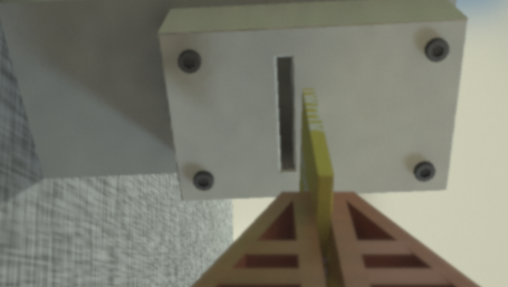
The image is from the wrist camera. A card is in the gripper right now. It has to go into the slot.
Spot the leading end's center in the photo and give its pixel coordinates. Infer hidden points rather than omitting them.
[306, 148]
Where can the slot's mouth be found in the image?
[285, 116]
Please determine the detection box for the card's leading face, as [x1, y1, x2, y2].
[298, 87, 314, 202]
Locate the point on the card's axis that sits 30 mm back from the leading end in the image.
[320, 242]
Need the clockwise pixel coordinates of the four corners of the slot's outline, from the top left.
[276, 57], [291, 56], [294, 170], [280, 170]
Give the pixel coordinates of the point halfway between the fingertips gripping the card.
[316, 221]
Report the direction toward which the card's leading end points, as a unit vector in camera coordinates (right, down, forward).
[-0.01, -0.48, 0.88]
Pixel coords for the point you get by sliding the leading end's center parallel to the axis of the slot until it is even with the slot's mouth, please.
[303, 125]
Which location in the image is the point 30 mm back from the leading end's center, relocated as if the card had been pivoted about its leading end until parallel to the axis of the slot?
[318, 245]
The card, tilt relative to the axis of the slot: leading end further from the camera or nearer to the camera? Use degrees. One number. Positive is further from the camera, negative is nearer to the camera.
1
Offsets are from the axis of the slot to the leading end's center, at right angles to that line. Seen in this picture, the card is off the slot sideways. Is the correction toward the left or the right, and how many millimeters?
Toward the left, 3.3 mm
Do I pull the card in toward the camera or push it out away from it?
Pull it in toward the camera, 2.2 mm.
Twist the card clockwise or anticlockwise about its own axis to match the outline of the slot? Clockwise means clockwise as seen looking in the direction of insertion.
anticlockwise
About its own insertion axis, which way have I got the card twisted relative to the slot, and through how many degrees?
Clockwise, through 3 degrees.
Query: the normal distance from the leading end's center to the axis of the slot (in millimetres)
4.0 mm
